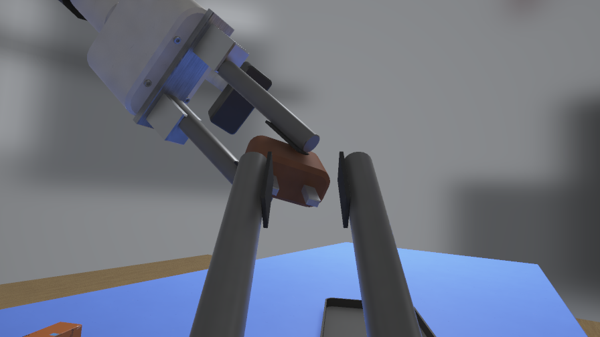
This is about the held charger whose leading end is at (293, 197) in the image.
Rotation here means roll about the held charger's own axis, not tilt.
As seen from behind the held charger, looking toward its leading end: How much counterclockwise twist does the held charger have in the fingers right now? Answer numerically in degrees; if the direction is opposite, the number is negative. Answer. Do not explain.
-17

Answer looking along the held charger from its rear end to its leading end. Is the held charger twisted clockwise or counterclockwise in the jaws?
clockwise

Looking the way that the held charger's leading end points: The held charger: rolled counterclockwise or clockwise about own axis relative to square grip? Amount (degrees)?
17° clockwise

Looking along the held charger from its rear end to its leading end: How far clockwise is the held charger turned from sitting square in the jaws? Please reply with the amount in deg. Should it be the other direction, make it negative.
17
